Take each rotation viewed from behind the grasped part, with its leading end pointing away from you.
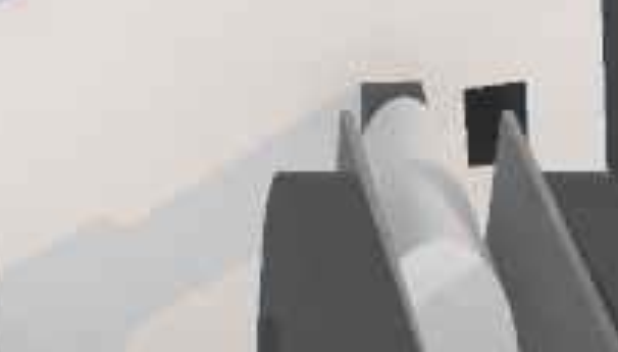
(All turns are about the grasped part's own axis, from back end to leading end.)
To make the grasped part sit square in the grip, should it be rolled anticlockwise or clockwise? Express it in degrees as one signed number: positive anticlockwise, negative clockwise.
-4
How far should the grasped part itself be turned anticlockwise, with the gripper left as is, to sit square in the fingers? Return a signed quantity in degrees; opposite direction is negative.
-4
